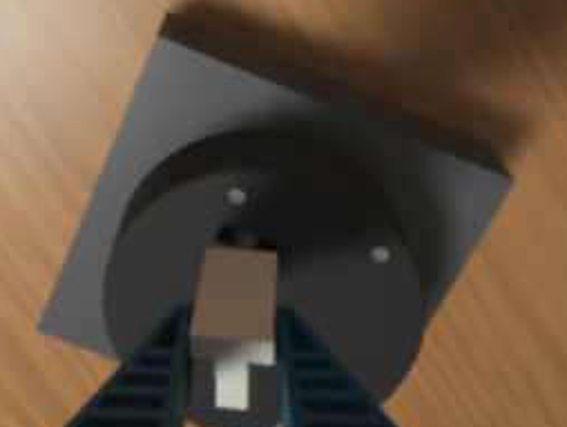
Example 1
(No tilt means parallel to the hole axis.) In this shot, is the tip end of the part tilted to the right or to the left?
It's tilted to the right.

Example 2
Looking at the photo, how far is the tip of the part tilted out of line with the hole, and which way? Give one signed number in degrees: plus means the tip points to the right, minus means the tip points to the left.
3°

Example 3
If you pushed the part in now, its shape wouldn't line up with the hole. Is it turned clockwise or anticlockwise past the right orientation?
It's turned anticlockwise past it.

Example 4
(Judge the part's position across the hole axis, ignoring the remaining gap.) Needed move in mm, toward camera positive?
-1 mm

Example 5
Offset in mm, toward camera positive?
1 mm

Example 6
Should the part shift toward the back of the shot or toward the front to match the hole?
Toward the back
